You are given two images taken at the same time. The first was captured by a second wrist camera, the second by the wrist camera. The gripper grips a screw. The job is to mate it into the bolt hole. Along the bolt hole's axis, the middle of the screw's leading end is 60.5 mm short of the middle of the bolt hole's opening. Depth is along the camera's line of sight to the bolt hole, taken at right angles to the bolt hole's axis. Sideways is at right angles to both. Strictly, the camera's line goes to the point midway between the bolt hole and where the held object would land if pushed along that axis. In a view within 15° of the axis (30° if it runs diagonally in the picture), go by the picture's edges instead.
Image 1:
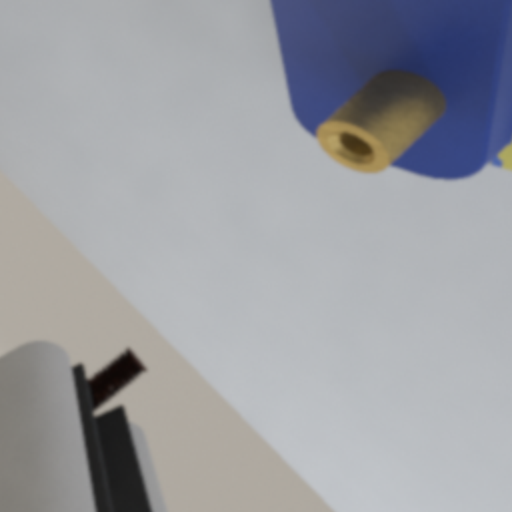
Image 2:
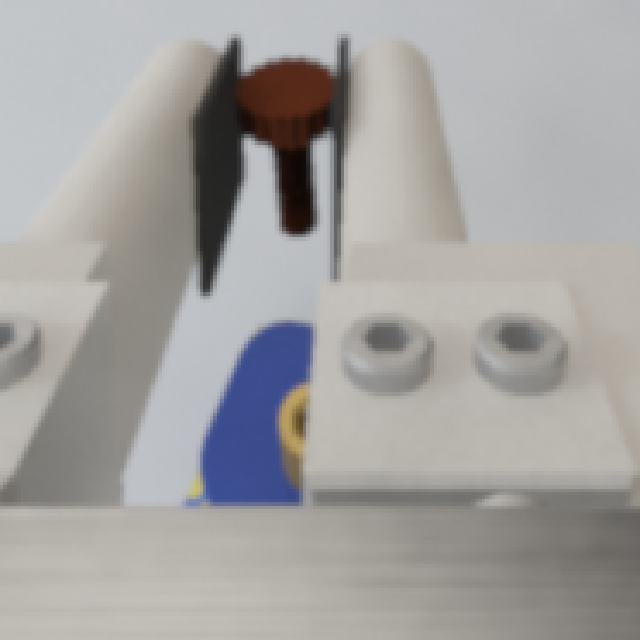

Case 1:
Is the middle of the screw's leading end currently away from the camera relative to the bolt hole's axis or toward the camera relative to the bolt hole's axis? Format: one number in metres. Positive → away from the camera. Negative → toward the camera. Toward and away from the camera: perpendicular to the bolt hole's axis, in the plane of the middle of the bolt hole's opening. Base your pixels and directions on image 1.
-0.0006
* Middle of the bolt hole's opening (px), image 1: (350, 148)
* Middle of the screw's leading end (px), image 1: (138, 358)
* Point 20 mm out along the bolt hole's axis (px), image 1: (279, 215)
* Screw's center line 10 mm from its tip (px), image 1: (98, 389)
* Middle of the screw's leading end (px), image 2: (298, 224)
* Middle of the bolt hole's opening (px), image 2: (315, 418)
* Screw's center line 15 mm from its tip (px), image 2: (292, 145)
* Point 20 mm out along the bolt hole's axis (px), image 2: (311, 362)
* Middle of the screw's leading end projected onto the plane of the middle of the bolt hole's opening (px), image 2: (312, 425)
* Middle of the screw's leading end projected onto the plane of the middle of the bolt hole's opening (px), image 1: (357, 150)
